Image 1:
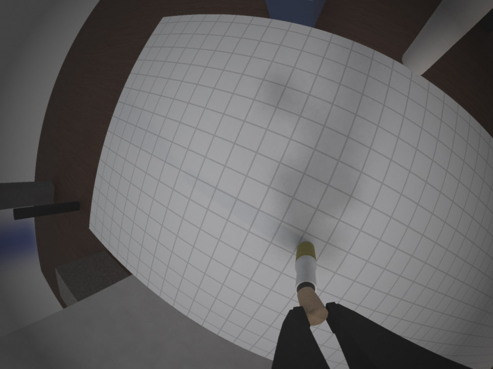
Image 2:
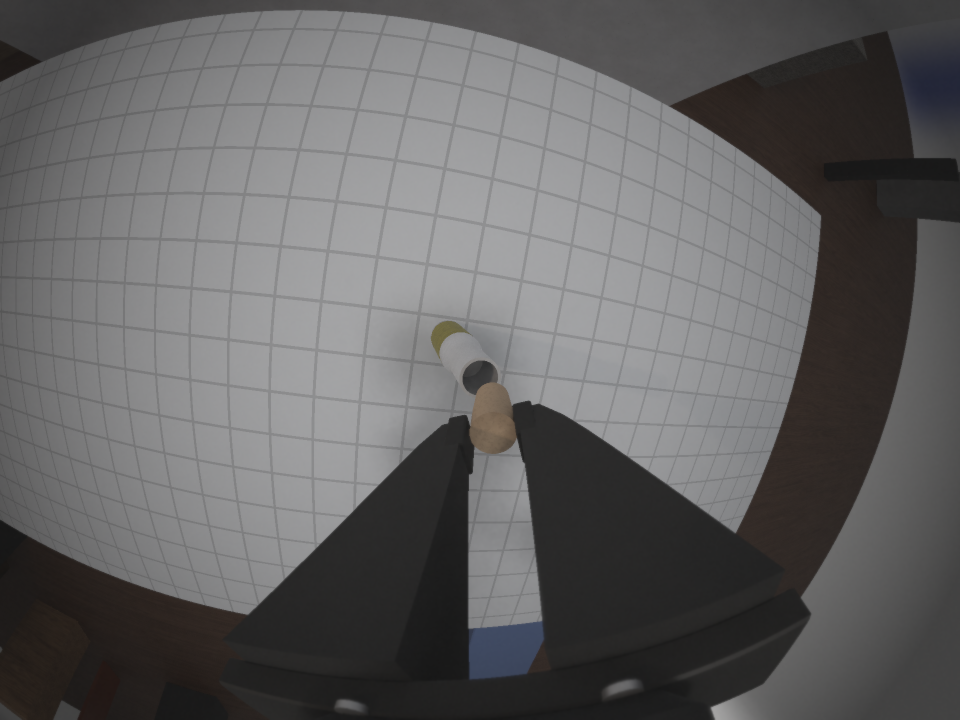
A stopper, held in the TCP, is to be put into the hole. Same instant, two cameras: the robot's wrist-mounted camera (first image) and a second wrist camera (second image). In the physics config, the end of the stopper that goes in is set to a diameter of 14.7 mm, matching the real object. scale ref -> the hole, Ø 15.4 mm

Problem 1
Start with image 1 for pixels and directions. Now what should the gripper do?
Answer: Tilt the stopper's rear end 15° left, pivoting on its tip. Move the stopper 4.6 mm farther from the camera. Then push it straight in.
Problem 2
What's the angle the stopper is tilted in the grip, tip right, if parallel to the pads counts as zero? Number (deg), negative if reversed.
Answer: 0
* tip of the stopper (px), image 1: (305, 293)
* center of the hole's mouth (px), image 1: (305, 289)
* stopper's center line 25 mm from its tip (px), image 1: (314, 313)
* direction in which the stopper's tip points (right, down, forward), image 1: [0.02, -0.03, 1.00]
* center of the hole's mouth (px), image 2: (480, 378)
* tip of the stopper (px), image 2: (492, 397)
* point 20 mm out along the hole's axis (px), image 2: (492, 393)
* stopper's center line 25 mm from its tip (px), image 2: (493, 428)
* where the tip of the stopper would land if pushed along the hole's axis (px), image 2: (484, 387)
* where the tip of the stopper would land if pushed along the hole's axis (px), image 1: (305, 285)
